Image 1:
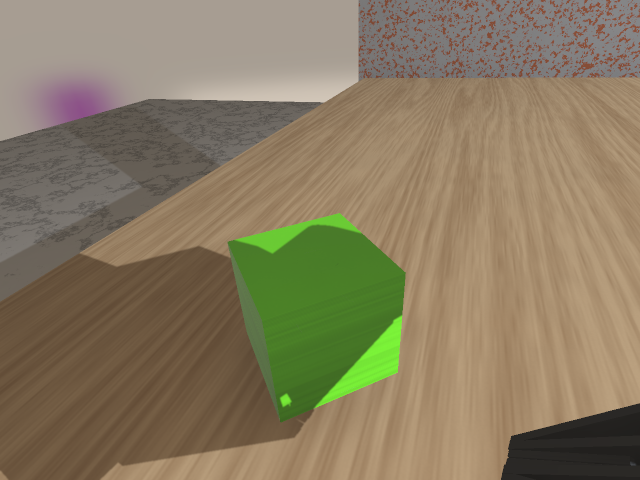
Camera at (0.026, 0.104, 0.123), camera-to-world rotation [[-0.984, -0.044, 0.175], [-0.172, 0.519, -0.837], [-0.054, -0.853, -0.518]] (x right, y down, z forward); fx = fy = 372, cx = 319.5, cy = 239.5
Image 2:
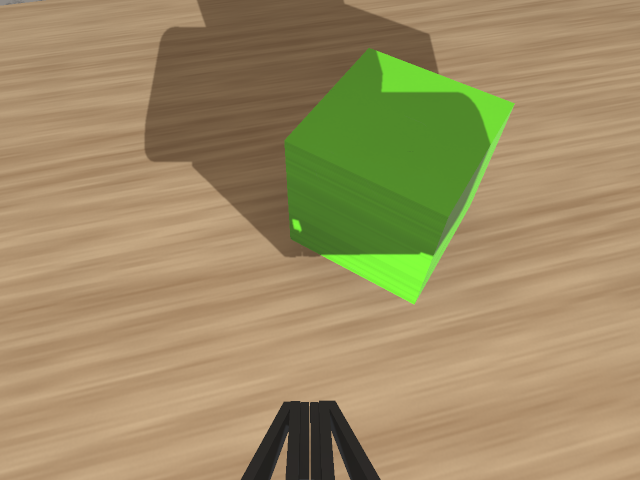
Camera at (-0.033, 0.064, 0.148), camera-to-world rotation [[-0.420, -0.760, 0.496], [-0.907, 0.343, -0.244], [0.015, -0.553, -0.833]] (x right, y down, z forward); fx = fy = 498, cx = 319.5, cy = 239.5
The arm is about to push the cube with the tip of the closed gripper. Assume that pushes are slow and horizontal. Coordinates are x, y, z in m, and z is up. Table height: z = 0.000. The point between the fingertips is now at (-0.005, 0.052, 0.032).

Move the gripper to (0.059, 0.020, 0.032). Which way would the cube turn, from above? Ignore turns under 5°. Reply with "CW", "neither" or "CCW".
CW

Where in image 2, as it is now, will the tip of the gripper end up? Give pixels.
(317, 173)
